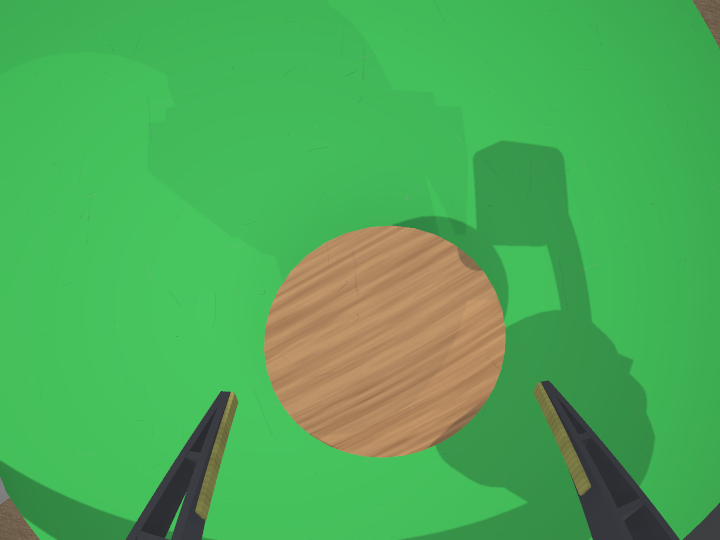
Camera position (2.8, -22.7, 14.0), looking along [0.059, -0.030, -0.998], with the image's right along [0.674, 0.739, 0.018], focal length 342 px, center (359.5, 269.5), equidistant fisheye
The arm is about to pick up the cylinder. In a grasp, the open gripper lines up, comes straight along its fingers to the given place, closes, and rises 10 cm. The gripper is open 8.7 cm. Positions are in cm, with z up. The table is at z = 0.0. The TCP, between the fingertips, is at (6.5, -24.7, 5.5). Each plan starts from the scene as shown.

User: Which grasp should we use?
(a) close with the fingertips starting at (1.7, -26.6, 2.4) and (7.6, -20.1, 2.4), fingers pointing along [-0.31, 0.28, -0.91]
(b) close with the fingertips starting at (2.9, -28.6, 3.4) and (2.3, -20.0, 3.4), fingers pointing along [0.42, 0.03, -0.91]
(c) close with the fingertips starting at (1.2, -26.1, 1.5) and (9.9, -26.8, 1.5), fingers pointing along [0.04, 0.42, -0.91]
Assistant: (a)

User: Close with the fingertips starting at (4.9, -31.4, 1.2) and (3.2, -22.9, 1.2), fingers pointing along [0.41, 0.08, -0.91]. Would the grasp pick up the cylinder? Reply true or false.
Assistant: false

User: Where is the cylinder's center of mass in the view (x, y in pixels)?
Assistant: (381, 329)

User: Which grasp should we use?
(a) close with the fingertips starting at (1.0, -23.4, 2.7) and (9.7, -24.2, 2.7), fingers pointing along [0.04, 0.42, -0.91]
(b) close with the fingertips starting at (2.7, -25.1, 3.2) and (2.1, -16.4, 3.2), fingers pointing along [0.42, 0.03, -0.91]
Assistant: (a)

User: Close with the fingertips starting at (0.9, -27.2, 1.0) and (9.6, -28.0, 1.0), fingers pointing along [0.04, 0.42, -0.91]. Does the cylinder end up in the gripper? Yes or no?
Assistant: No

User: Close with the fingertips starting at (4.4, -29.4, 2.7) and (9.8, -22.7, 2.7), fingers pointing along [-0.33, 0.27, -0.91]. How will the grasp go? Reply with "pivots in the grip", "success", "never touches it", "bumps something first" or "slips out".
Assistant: slips out

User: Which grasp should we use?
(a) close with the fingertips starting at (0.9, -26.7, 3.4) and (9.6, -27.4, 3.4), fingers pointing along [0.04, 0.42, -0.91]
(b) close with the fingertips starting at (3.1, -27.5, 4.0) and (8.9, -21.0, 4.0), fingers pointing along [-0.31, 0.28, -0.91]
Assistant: (b)
